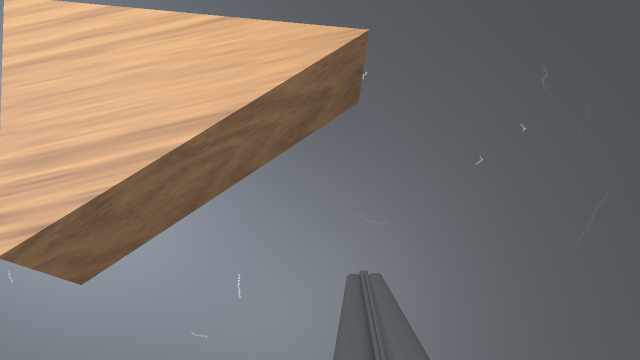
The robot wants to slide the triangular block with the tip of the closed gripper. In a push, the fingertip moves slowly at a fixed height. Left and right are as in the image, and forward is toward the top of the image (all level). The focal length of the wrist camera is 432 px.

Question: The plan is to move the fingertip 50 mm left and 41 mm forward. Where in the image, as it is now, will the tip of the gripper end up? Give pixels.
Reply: (170, 141)

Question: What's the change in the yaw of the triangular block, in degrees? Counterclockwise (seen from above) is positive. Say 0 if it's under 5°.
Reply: 0
